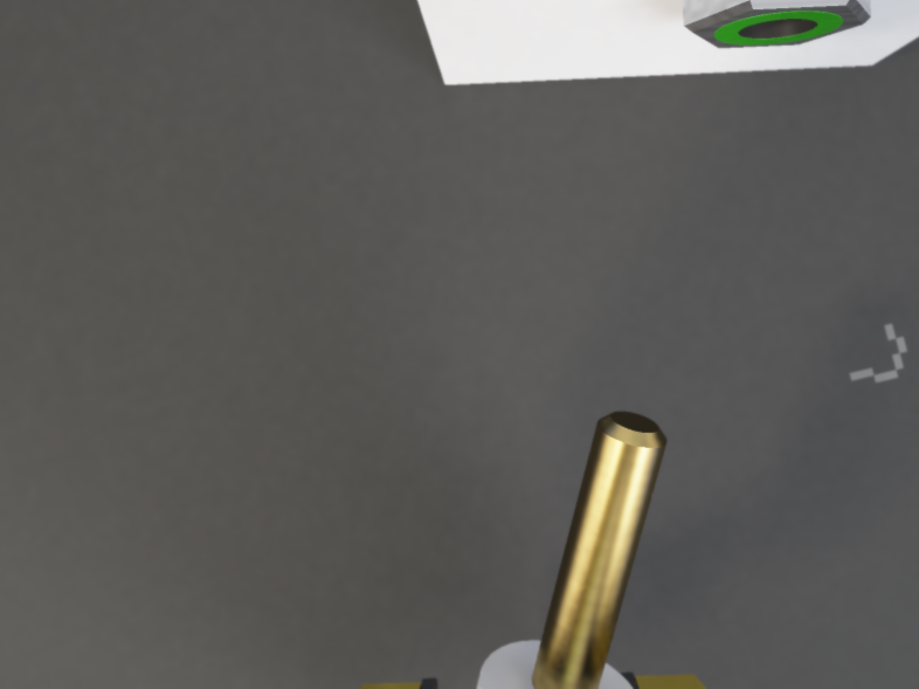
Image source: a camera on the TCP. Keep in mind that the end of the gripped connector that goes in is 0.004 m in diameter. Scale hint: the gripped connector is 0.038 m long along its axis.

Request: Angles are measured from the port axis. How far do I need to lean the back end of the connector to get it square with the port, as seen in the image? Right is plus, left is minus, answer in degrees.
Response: 17.3°

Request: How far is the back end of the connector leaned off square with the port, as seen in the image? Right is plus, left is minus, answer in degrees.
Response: -17.3°

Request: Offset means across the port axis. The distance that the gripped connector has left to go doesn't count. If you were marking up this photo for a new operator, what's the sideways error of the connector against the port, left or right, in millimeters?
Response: Left, 9 mm

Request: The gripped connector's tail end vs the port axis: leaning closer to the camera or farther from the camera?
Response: farther

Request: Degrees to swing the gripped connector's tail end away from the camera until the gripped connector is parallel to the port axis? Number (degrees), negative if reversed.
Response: -11.8
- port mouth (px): (777, 28)
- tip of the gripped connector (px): (634, 421)
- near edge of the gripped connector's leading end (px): (631, 430)
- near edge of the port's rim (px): (780, 18)
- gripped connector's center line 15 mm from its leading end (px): (573, 651)
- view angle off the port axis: 76.2 deg
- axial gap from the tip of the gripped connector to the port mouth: 22 mm
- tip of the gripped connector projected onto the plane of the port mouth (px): (617, 36)
